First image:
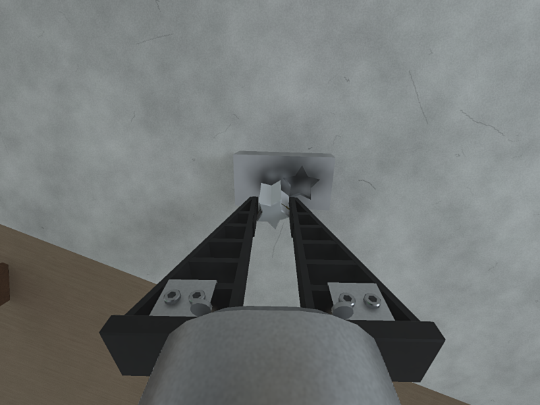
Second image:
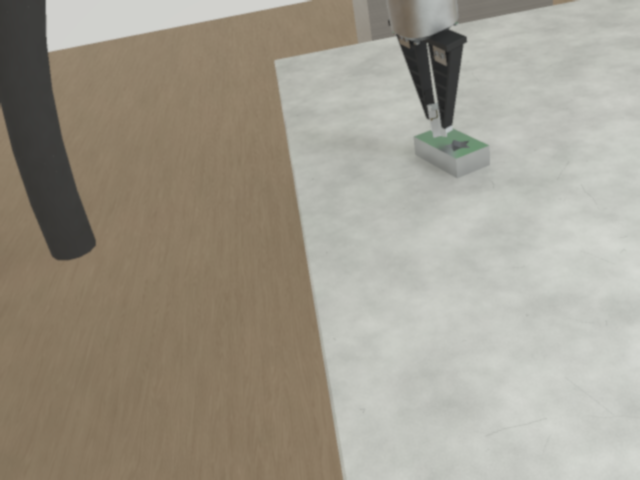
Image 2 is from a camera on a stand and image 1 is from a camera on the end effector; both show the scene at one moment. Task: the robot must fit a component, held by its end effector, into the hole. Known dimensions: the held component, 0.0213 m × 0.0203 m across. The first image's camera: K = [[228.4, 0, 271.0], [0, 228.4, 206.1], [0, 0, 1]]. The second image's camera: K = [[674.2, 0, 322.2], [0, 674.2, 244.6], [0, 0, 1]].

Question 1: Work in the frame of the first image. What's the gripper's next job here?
Swing the component's back end 5° to the left and 7° nearer to the camera, pivoting on its leading end. Twist it 26° anticlockwise, as seen from its back end. Shift the component 19.1 mm to the right and 6.2 mm nearer to the camera. Then slide it straight in.
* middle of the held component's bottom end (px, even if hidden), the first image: [272, 193]
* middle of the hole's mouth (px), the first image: [300, 184]
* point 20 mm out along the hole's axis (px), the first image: [301, 192]
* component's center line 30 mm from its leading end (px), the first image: [272, 214]
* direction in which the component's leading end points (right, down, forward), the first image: [0.01, -0.47, 0.88]
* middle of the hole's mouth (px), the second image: [458, 145]
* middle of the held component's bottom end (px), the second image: [441, 132]
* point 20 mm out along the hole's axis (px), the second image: [456, 126]
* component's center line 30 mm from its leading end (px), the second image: [437, 106]
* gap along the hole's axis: 8.7 mm
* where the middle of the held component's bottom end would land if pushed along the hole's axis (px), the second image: [442, 140]
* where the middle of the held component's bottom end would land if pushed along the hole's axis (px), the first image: [274, 189]

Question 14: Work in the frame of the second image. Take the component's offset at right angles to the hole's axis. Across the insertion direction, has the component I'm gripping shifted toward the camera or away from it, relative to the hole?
It has shifted away from the camera.

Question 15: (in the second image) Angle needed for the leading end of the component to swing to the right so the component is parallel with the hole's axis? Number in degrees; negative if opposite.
-3

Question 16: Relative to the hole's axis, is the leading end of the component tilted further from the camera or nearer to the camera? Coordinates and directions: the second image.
further
